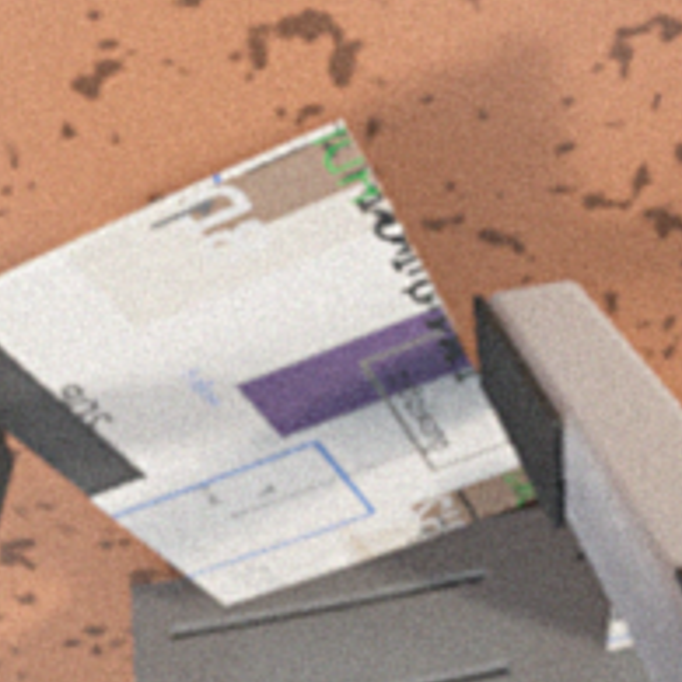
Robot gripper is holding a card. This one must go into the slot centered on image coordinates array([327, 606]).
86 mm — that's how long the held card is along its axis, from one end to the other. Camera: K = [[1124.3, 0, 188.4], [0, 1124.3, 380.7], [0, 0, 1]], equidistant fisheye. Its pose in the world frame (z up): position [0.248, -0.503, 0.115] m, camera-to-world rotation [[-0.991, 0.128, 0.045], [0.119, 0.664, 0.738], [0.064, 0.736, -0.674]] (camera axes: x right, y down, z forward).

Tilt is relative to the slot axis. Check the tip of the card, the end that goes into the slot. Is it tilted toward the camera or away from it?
Away from it
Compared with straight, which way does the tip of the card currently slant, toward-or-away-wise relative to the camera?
Away from the camera
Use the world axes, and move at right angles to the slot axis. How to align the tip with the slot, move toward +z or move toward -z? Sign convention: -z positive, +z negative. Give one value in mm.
0
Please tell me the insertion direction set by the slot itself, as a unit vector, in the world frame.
[-0.11, 0.99, 0.00]
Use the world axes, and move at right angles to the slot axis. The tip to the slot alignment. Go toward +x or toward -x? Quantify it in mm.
+x, 10 mm
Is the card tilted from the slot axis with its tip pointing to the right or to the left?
right
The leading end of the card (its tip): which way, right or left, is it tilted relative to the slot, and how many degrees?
Right, 15°
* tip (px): (378, 552)
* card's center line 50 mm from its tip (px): (246, 403)
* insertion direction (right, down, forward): [0.23, 0.65, 0.73]
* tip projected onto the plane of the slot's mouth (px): (385, 594)
